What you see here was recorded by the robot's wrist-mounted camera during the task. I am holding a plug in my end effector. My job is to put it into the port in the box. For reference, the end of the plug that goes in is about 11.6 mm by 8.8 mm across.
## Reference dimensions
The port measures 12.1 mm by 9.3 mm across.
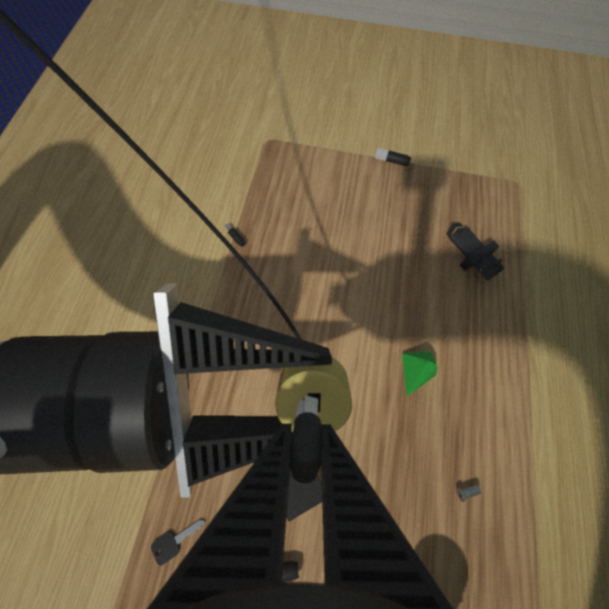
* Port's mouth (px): x=313, y=402
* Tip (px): x=308, y=406
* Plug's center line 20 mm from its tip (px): x=307, y=430
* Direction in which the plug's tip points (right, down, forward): [0.03, -0.32, 0.95]
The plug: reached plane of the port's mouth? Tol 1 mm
No
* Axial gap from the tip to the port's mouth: 2.9 mm
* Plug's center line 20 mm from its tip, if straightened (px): x=307, y=430
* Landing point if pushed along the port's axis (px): x=308, y=403
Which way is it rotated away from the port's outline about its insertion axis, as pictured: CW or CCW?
CW
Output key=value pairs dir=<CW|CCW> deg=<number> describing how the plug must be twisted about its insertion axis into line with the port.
dir=CCW deg=15
